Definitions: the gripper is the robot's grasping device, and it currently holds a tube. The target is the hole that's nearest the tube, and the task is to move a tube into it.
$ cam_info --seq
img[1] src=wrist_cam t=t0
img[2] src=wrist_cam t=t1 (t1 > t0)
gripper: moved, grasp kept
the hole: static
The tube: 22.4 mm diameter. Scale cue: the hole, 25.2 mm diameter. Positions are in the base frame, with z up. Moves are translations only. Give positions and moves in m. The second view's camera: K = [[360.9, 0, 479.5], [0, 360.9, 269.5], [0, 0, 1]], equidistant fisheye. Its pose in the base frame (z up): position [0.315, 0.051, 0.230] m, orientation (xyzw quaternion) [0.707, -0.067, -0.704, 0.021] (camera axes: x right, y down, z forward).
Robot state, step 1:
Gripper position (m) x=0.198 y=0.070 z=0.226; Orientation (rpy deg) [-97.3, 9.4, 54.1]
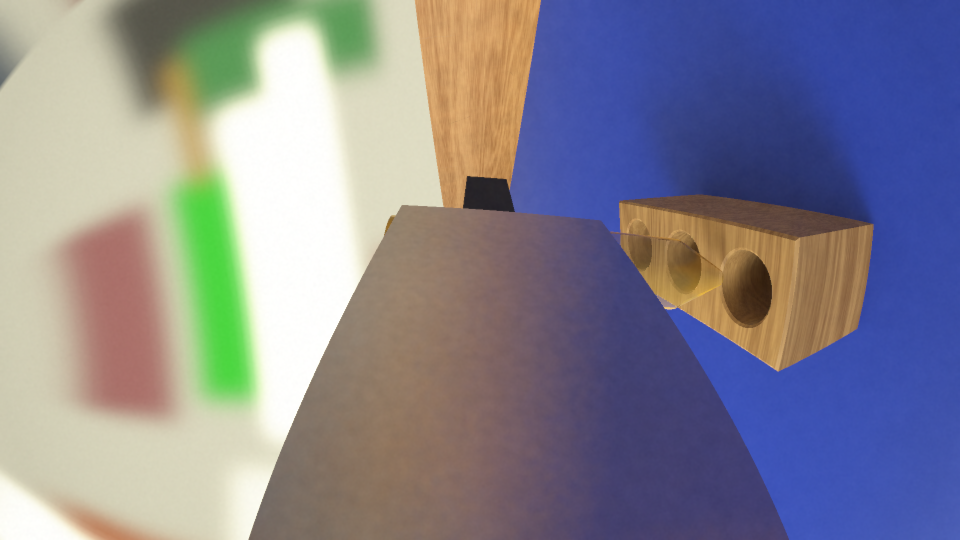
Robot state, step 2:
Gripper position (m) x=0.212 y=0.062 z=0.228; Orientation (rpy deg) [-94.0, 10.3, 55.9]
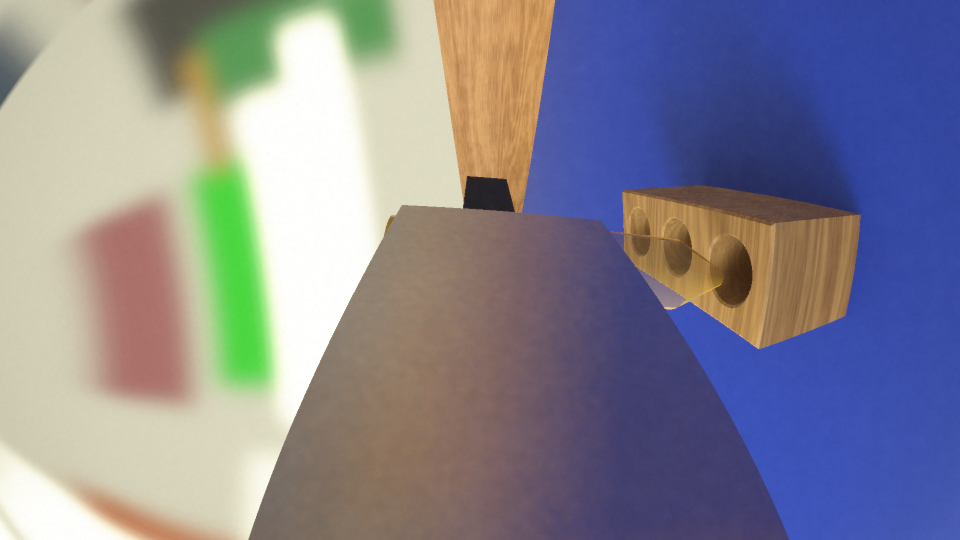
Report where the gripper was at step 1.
x=0.198 y=0.070 z=0.226

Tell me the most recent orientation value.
[-94.0, 10.3, 55.9]

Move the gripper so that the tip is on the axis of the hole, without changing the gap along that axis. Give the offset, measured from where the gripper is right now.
x=-0.003 y=0.002 z=0.000

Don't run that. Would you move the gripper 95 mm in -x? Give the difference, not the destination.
x=-0.095 y=0.000 z=0.000
